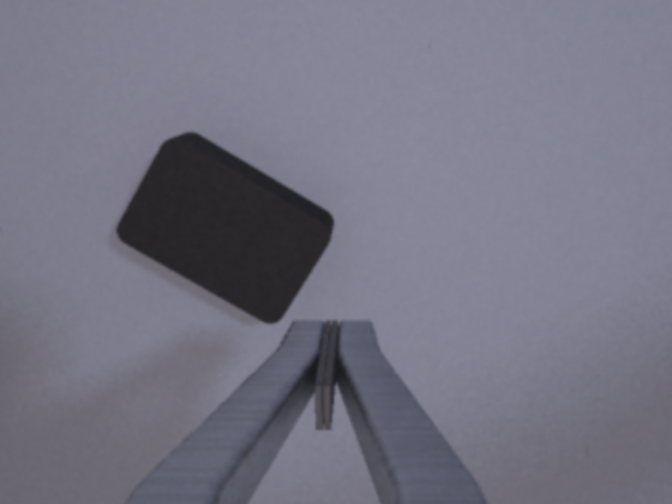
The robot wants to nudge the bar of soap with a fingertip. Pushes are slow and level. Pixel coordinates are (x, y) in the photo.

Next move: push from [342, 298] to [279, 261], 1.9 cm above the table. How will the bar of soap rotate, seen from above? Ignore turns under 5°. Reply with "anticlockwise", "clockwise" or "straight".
straight
